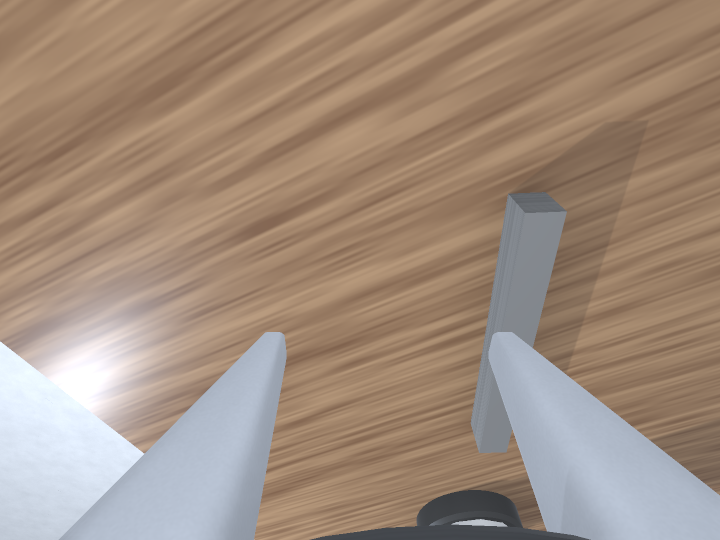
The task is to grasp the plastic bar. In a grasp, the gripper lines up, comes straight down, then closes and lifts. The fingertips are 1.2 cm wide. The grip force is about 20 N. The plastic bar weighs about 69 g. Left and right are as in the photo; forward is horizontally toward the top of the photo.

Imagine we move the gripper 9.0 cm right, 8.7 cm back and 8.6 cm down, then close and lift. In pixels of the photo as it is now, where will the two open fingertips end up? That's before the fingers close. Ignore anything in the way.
(470, 353) and (573, 353)

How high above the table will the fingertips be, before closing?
0.8 cm

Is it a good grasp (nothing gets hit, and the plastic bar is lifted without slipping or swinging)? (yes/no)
yes

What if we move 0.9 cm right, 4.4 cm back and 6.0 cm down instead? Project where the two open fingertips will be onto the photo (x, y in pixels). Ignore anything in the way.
(330, 327) and (457, 327)

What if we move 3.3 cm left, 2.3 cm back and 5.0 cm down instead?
(233, 306) and (375, 306)

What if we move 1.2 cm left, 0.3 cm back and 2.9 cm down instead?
(266, 297) and (435, 297)

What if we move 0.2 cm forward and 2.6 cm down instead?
(295, 290) and (470, 290)
